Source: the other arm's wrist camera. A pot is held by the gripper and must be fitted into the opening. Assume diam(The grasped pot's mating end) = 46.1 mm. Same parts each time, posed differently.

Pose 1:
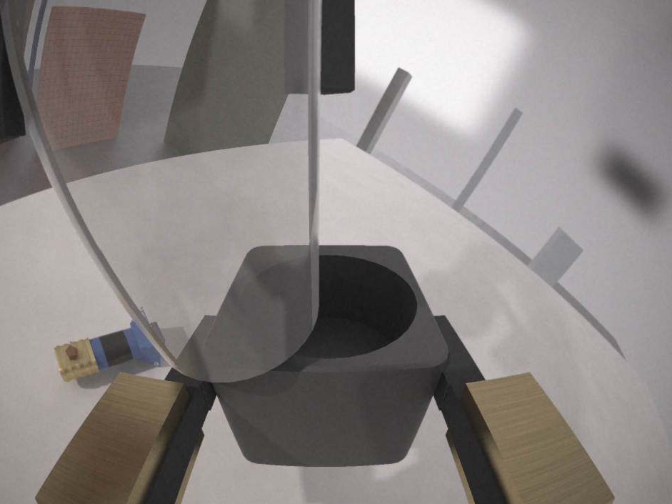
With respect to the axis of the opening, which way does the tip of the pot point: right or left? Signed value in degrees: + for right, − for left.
5
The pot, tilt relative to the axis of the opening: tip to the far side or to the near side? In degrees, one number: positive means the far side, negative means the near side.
9
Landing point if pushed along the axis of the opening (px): (238, 331)

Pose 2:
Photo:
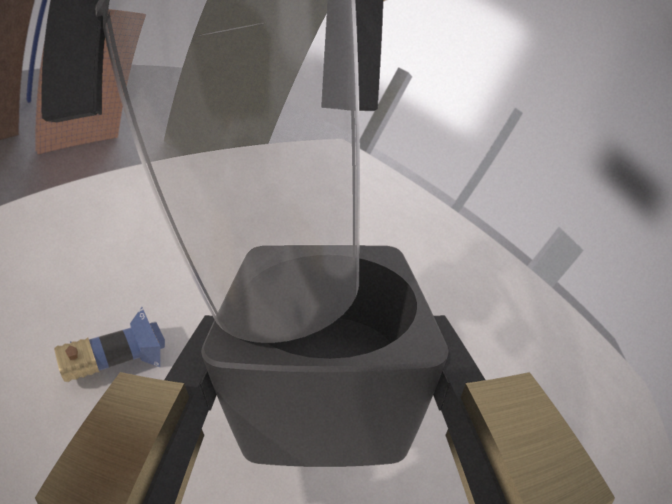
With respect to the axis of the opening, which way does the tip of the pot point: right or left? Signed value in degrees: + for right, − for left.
7
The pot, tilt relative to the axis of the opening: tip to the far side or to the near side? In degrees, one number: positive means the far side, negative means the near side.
4
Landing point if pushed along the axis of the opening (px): (284, 304)

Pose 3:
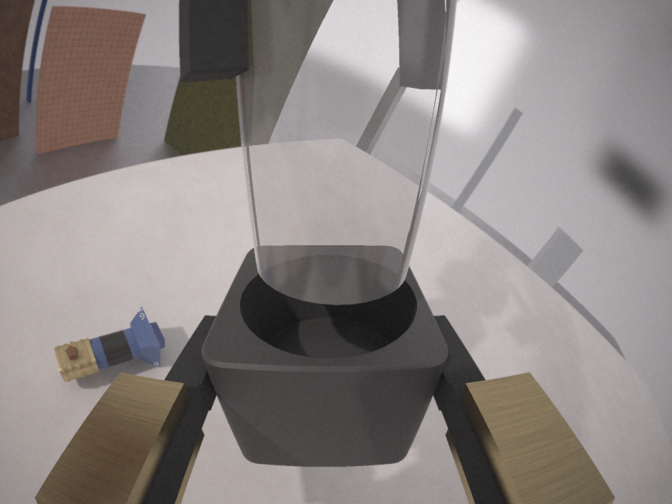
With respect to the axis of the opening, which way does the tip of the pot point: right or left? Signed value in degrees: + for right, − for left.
-2
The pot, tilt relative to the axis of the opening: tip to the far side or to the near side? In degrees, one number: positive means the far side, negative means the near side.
0
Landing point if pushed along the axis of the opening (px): (331, 295)

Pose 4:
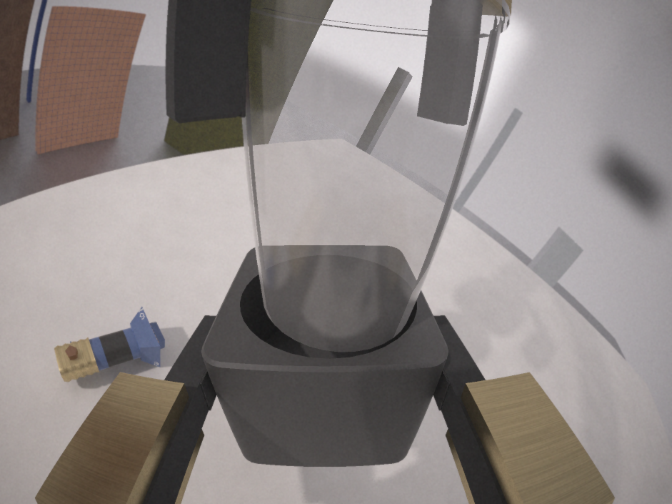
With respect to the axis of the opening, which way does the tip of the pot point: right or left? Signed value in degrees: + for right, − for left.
-5
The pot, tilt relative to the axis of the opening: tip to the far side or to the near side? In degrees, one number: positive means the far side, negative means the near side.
5
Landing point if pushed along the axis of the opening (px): (337, 302)

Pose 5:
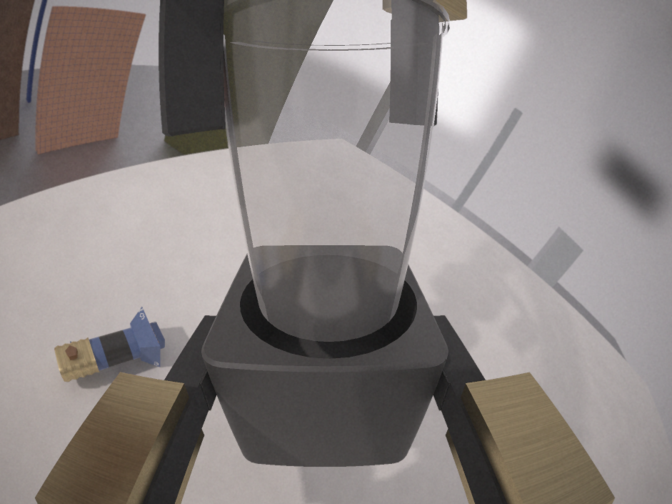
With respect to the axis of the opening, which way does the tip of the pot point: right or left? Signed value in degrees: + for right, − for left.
0
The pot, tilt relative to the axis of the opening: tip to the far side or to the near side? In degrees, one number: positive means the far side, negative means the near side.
0
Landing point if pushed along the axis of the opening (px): (328, 294)

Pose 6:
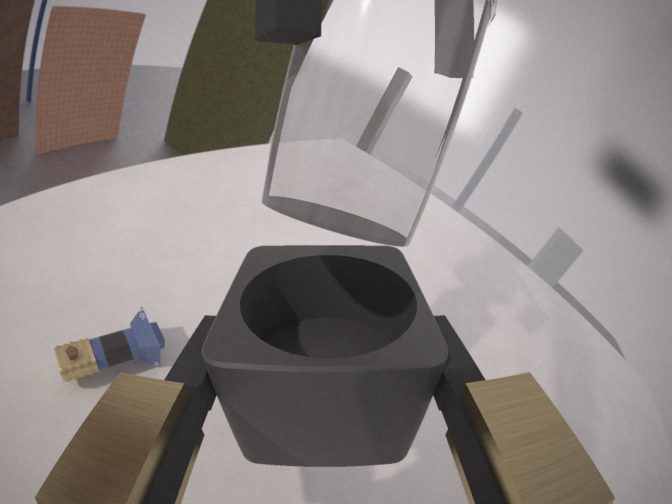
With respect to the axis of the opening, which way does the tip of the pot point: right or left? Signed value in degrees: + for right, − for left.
-16
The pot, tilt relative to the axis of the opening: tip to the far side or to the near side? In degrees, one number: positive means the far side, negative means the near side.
-12
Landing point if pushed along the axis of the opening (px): (334, 290)

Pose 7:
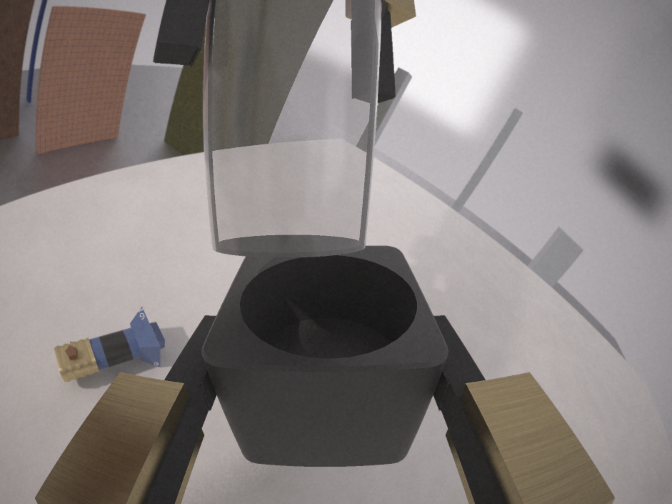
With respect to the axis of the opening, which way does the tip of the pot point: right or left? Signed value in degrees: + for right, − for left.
-1
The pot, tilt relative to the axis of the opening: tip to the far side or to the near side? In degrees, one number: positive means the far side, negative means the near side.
-17
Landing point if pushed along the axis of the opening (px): (291, 294)

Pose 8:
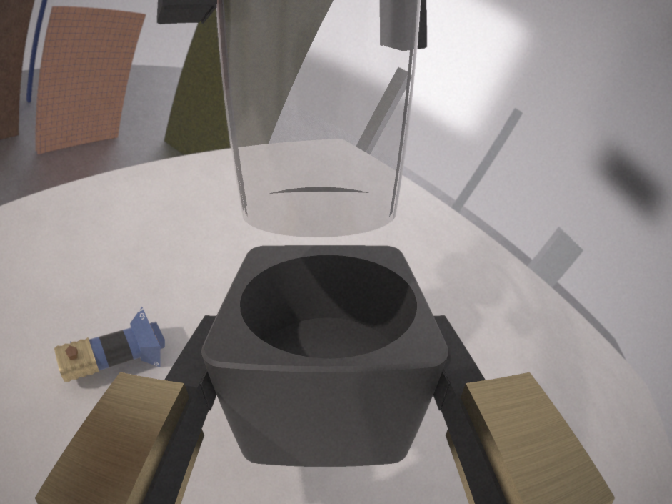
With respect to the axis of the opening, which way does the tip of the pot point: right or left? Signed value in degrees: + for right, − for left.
0
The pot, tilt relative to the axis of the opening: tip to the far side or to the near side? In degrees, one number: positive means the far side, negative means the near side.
0
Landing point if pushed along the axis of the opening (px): (319, 287)
